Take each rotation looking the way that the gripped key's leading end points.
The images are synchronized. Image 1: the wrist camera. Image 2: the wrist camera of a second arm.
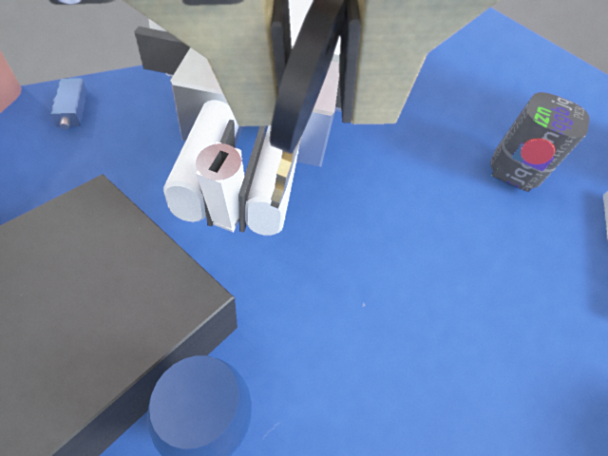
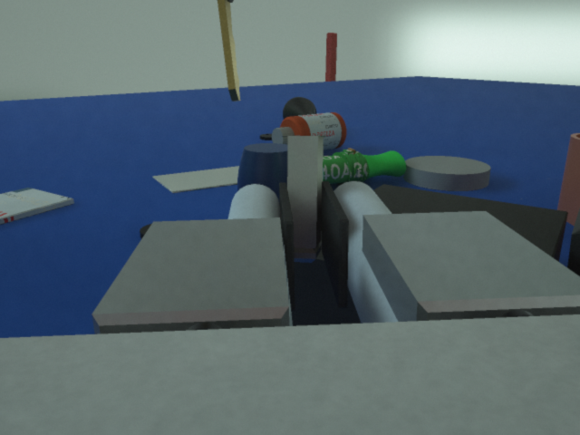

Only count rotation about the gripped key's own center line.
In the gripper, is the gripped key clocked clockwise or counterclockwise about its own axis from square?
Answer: Clockwise
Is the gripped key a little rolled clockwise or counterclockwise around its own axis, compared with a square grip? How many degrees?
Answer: Clockwise, 19°
